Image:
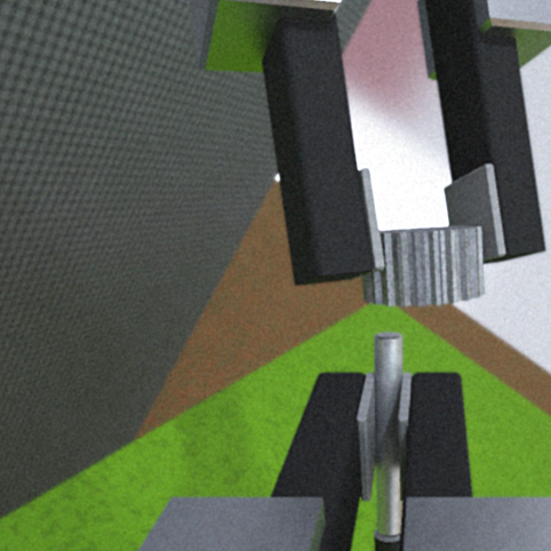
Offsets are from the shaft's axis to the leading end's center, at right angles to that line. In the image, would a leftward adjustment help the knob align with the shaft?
Yes
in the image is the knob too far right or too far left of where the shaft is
too far right
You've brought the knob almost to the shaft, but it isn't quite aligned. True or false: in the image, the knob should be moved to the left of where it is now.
True
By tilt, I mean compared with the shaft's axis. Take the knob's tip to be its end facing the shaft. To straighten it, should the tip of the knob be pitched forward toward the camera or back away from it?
The tip should be pitched forward toward the camera.
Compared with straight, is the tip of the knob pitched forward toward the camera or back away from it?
The tip is pitched back away from the camera.
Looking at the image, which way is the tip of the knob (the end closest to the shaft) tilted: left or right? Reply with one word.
right
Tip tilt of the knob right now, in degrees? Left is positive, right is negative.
-3°
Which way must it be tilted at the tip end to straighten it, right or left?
left
